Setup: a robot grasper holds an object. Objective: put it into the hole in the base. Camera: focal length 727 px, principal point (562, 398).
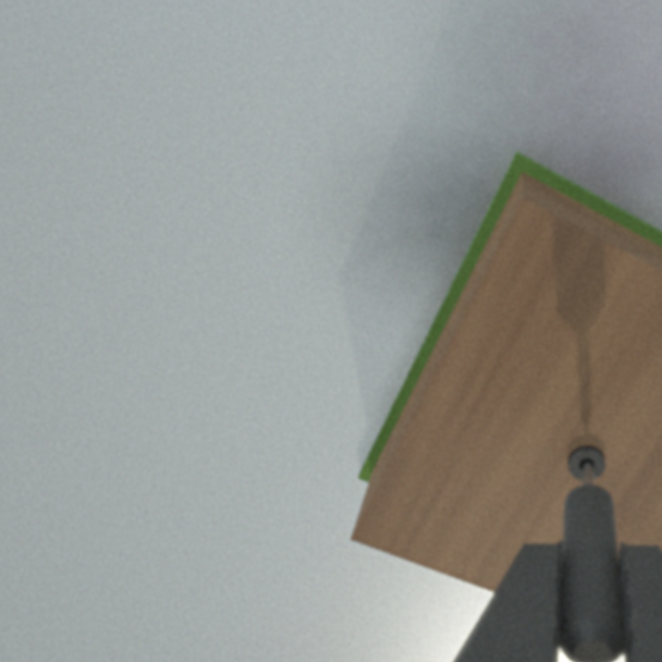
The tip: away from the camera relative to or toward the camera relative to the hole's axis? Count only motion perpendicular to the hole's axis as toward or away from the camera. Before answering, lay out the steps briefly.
Tip at (587, 462), hole at (586, 465)
Gap along the axis ≈ 1.0 mm
Pushed straight in, it lands at (587, 459)
Its miss has a component of 5.5 px toward the camera
Scale that way ≈ 4.17 px/mm
Offset = 5.5 / 4.17 = 1.3 mm
So: toward

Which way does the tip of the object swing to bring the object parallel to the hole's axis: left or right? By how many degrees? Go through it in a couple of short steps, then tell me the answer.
Tip at (587, 462)
50 mm back along its center line: (592, 637)
If it were straight, that would be at (618, 651)
The difference has a component of 23.5 px left
At about 7.16 px/mm, that's 23.5 / 7.16 = 3.3 mm
Its tail end leans asin(3.3 / 50) = 4° that way, so its tip points right
So: 4° left

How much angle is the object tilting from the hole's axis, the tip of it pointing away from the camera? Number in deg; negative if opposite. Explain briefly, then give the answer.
Tip at (587, 462)
50 mm back along its center line: (592, 637)
If it were straight, that would be at (618, 651)
The difference has a component of 16.5 px toward the camera
At about 5.25 px/mm, that's 16.5 / 5.25 = 3.1 mm
Its tail end leans asin(3.1 / 50) = 4° that way, so its tip points away from the camera
So: 4
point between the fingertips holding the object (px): (590, 562)
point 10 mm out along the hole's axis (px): (591, 493)
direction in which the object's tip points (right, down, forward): [0.02, -0.41, 0.91]
